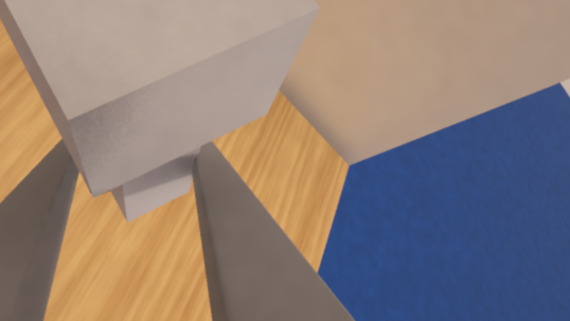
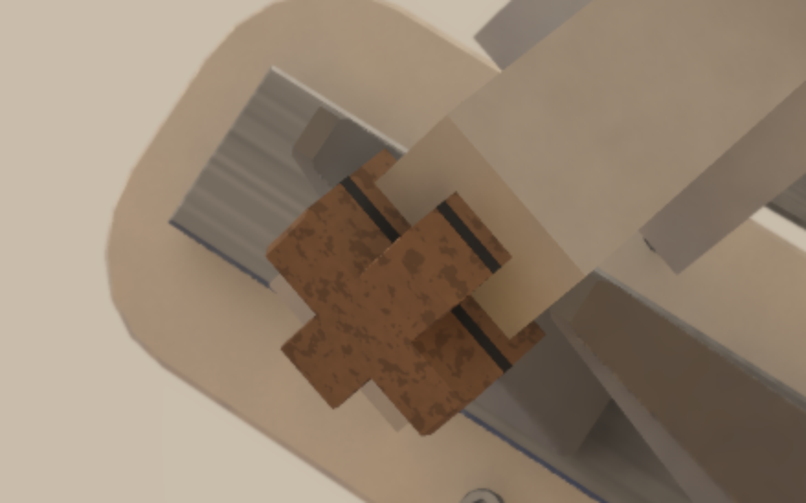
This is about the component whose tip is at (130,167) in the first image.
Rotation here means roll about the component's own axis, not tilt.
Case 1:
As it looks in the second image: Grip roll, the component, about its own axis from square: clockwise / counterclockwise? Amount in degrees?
26.4° clockwise
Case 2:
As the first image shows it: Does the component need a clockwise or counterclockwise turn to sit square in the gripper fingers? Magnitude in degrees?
26.4° clockwise
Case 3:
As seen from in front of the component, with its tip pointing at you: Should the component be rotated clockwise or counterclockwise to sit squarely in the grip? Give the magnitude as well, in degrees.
26.4° counterclockwise
